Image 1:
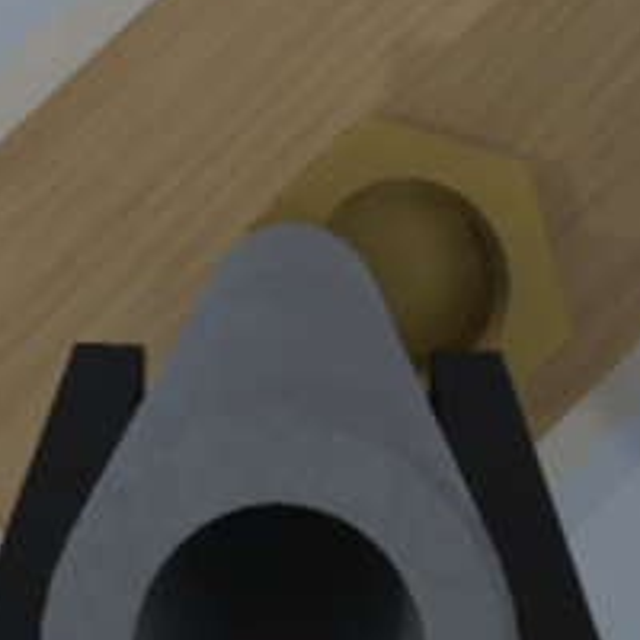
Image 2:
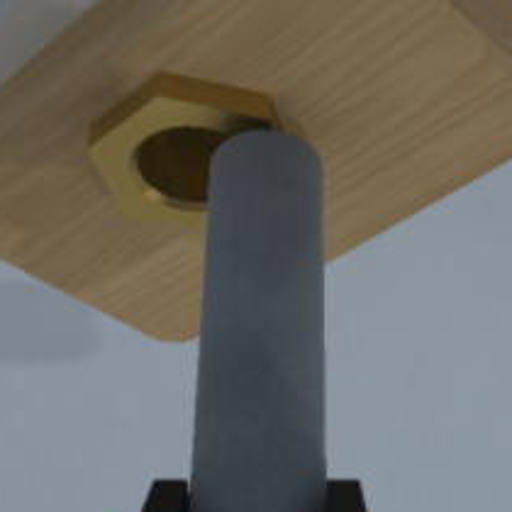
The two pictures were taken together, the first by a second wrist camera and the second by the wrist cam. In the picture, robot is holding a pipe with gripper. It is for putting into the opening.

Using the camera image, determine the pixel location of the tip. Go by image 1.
(290, 314)
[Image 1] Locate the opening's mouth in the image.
(407, 282)
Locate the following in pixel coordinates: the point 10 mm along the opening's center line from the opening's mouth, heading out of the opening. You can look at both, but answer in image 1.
(414, 291)
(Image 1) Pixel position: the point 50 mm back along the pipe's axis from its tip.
(288, 385)
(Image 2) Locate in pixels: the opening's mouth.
(193, 170)
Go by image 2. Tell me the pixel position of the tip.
(266, 168)
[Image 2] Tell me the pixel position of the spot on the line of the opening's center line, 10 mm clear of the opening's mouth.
(190, 210)
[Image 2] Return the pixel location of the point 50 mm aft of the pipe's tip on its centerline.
(260, 394)
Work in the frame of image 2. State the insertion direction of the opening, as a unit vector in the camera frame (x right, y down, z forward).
[0.00, -0.81, 0.58]
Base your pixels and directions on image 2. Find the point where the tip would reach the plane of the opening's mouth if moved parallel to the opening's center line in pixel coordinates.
(267, 158)
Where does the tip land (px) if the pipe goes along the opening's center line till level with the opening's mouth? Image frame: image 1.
(290, 311)
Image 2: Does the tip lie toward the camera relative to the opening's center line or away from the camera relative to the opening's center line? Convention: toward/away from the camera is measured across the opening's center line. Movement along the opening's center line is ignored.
Toward
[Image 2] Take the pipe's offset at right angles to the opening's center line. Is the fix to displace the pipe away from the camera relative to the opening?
Yes
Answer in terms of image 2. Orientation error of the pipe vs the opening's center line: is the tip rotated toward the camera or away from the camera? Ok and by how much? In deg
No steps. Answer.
0.0 deg
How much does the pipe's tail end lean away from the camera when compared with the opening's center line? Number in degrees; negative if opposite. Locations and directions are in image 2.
0.0
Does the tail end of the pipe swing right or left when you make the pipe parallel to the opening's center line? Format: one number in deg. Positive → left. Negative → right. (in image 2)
0.3
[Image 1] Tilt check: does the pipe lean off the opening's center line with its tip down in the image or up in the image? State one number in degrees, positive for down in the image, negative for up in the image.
0.0
